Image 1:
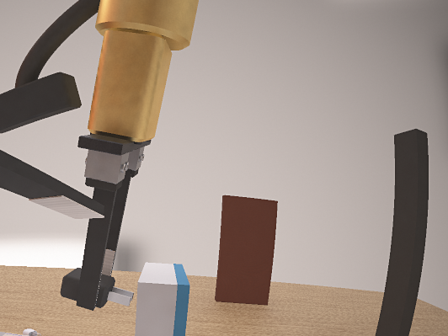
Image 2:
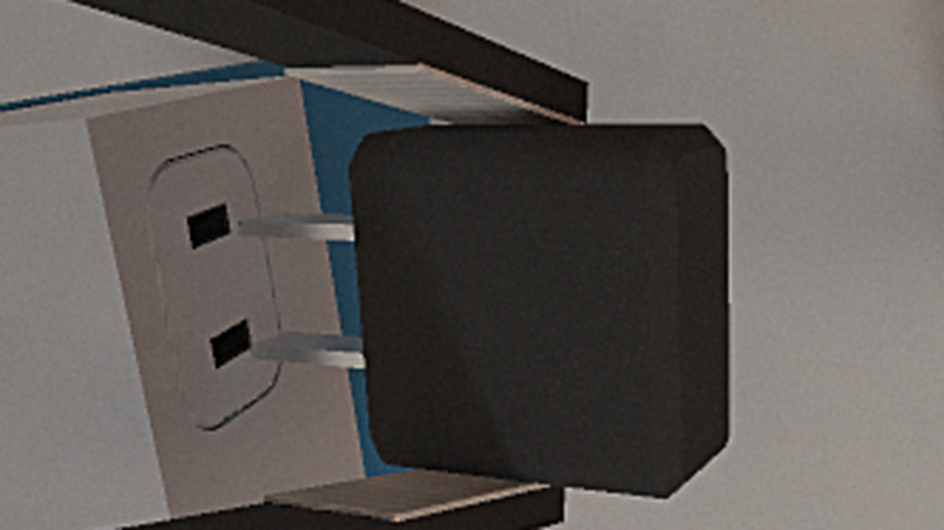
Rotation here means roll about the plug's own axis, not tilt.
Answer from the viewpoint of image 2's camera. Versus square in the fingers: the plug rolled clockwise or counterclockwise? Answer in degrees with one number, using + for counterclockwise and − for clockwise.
13
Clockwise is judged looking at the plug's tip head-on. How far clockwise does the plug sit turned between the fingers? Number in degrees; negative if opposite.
13
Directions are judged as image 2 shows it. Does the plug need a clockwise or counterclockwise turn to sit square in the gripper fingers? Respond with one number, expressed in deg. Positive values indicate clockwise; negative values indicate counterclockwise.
13
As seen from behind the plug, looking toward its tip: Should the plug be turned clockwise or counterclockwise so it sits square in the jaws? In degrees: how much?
Clockwise, 13°
